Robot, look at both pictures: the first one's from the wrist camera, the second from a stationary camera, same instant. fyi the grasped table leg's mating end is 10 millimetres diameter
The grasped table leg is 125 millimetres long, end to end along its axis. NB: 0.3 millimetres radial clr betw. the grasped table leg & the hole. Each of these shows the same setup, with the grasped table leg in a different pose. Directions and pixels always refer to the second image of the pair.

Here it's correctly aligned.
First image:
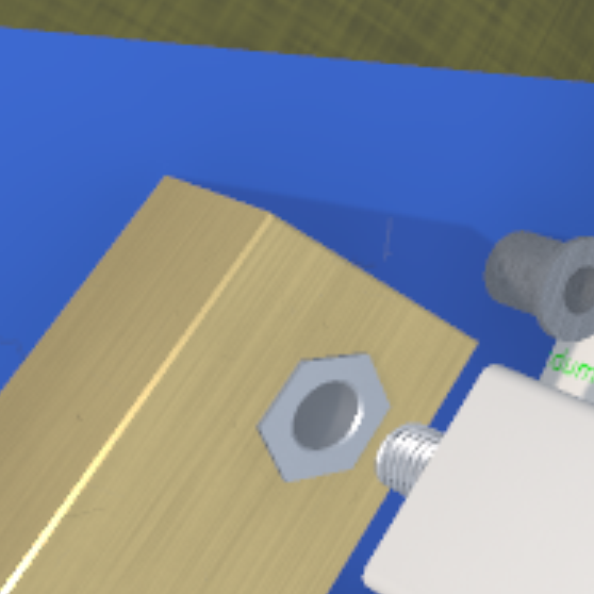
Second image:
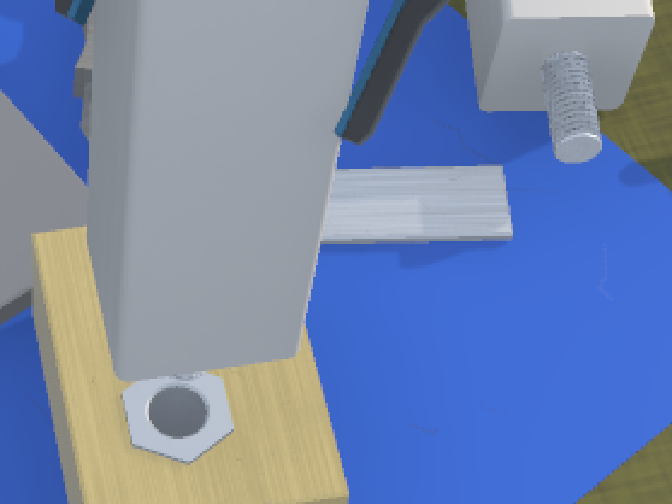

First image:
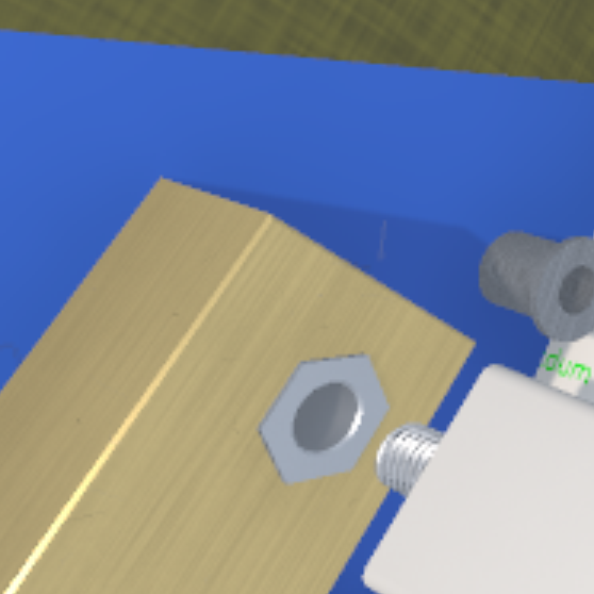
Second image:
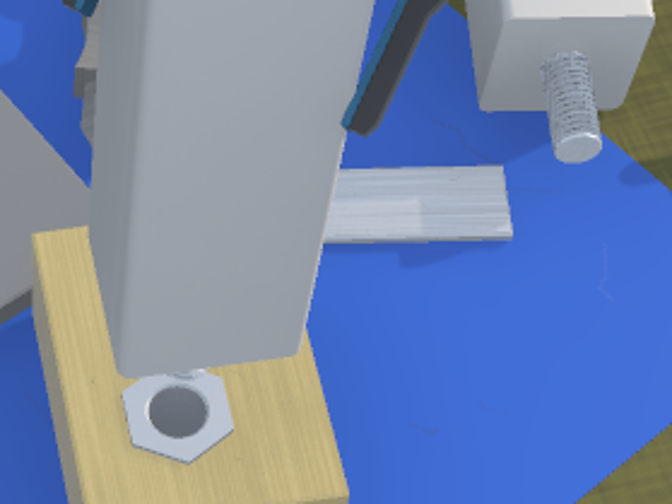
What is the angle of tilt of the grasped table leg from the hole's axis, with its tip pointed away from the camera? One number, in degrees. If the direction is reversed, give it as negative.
-1

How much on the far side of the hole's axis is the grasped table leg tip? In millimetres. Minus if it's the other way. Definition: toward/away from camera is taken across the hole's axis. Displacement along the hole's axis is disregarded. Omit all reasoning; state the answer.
+0.1

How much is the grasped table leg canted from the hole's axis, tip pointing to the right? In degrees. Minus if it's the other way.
0

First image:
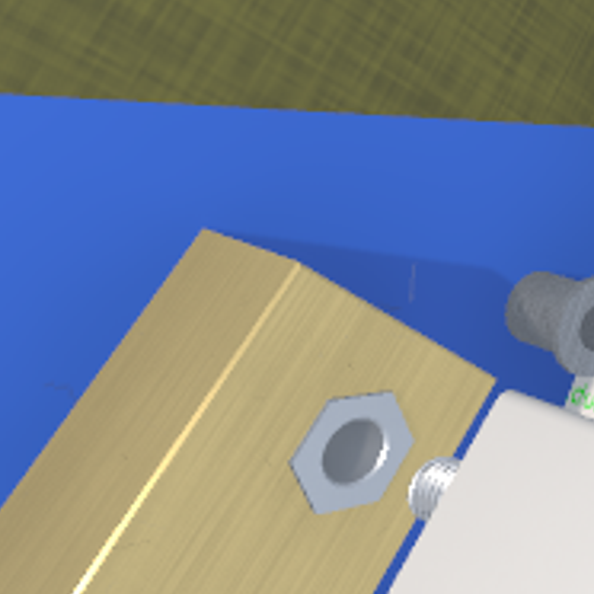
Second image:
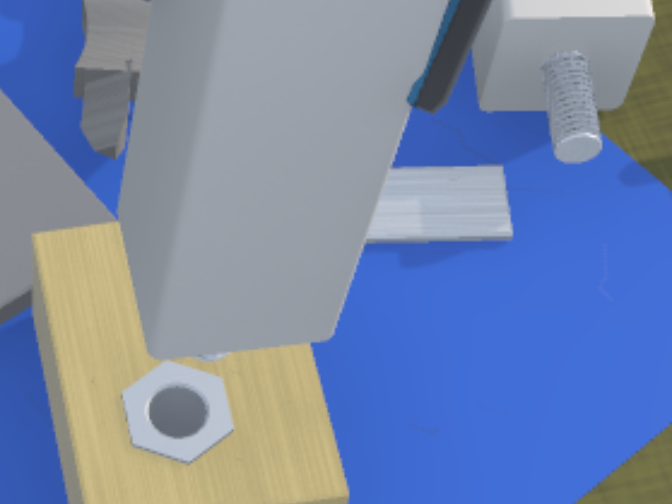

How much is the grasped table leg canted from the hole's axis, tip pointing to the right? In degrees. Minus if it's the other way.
-4
